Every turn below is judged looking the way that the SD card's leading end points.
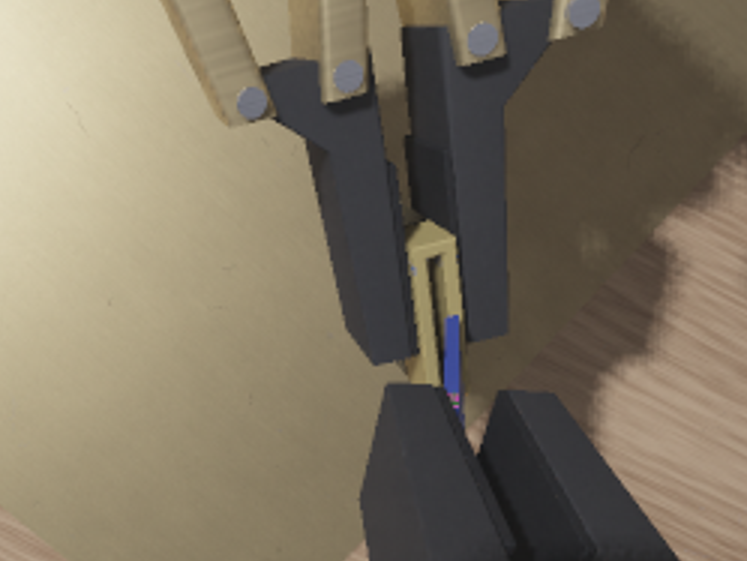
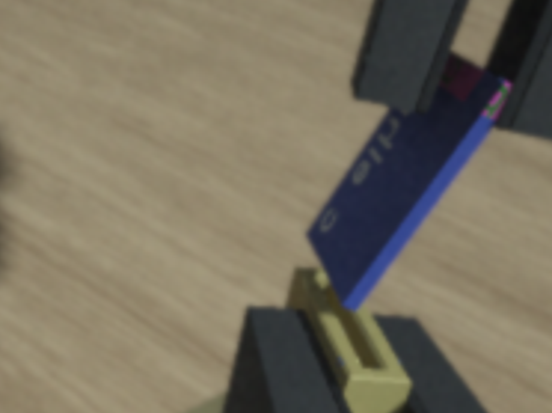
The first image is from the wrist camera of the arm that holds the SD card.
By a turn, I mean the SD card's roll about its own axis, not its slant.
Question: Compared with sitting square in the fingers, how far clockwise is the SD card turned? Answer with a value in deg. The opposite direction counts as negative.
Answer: -15.4

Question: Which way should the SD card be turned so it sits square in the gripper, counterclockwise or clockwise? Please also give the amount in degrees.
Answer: 15.4 degrees clockwise

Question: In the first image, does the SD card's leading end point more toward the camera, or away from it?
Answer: Away
